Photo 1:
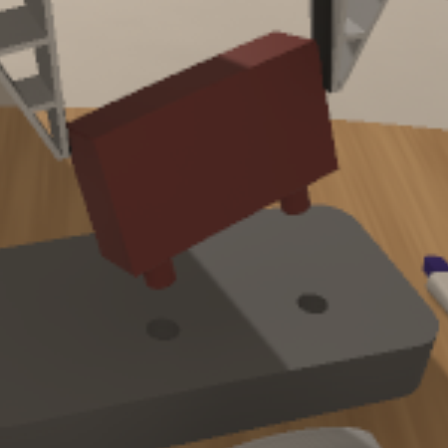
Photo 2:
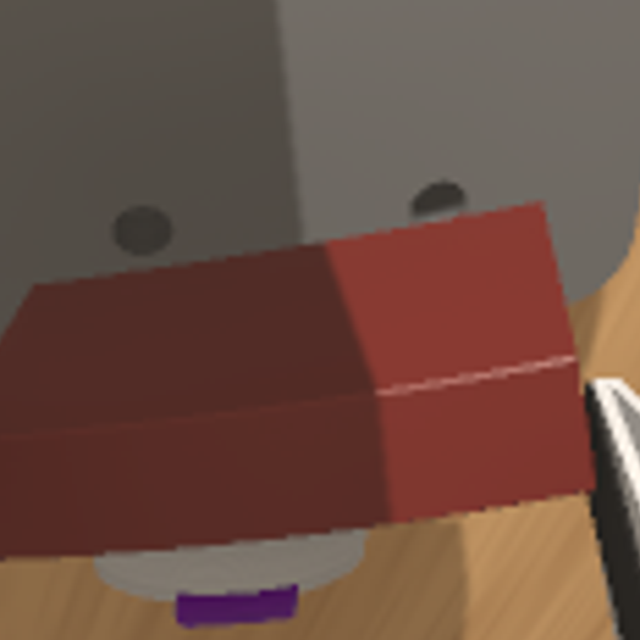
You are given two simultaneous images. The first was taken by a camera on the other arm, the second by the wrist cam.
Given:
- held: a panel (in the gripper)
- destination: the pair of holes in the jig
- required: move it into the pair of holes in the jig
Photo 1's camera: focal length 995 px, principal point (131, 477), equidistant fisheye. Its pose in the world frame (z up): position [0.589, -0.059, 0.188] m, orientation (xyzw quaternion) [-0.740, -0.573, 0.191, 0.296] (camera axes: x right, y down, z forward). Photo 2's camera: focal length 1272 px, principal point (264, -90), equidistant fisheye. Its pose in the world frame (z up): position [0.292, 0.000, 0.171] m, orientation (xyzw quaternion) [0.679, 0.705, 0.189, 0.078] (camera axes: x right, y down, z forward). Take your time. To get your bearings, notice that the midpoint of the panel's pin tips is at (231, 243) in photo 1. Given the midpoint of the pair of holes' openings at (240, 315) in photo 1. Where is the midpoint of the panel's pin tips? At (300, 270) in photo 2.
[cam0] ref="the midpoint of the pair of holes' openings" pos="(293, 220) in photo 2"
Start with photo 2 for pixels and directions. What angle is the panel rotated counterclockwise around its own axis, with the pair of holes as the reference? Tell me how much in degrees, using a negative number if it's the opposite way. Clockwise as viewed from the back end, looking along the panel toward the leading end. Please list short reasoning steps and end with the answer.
Across its leading end, its midline runs from (112, 298) to (497, 235)
Matched to the pair of holes, that would run from (105, 258) to (499, 276)
So it's rolled about 13° counterclockwise
=> 13
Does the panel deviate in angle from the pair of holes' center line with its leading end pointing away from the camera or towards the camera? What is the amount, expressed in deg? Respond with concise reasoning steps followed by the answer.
Leading end at (300, 270)
30 mm back along its center line: (277, 390)
If it were straight, that would be at (345, 430)
The difference has a component of 46.3 px towards the camera
At about 6.19 px/mm, that's 46.3 / 6.19 = 7.5 mm
Its back end leans asin(7.5 / 30) = 14° that way, so its leading end points away from the camera
=> 14° away
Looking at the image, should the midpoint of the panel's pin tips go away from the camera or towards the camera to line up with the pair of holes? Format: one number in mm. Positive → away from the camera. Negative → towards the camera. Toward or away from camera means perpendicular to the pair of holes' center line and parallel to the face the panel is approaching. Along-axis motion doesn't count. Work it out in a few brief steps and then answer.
Photo 2: leading end at (300, 270), pair of holes at (293, 220)
Photo 1: leading end at (231, 243), pair of holes at (240, 315)
Let g be the gap along the axis, d the offset away from photo 2's camera, and s the offset to the right in photo 2
s ≈ -1.0 mm
In photo 2 it looks 6.6 mm out along the axis: 0.6 g + 0.8 d = 6.6
In photo 1 it looks 18.2 mm out along the axis: 0.78 g - 0.45 d + 0.43 s = 18.2
Solving: g = 20.0 mm, d = -6.7 mm
=> 6.7
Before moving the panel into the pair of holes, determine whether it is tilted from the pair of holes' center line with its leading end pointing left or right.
right
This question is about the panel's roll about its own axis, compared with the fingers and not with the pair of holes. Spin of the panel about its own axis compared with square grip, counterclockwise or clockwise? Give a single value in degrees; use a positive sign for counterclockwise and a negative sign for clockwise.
14
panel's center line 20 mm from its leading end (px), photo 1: (215, 176)
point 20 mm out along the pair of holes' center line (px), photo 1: (250, 256)
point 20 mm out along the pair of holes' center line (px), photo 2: (317, 306)
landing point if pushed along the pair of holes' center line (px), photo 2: (276, 185)
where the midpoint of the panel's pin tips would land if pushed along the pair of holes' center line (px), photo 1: (222, 302)
